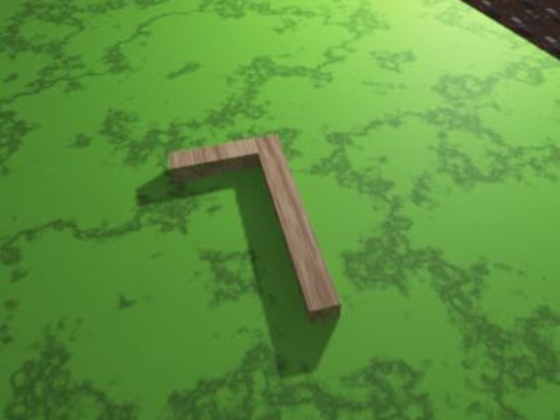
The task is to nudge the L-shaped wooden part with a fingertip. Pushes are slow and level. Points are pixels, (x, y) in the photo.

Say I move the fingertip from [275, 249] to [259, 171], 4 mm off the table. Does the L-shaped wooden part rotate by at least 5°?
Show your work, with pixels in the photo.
In the photo, it goes mostly up.
The center of mass is at [266, 197].
The push's line passes through the center of mass.
Pushing up, through the center of mass, slides it with almost no turn.
Answer: No
